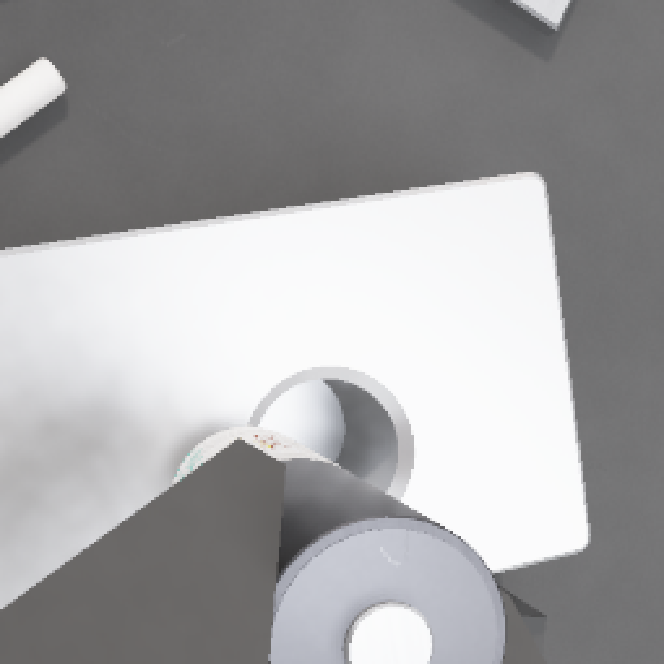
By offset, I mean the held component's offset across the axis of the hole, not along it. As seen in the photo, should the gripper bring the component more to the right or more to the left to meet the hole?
It should bring it more to the right.

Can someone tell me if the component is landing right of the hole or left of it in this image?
It's landing left of it.

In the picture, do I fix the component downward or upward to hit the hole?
Fix it upward in the picture.
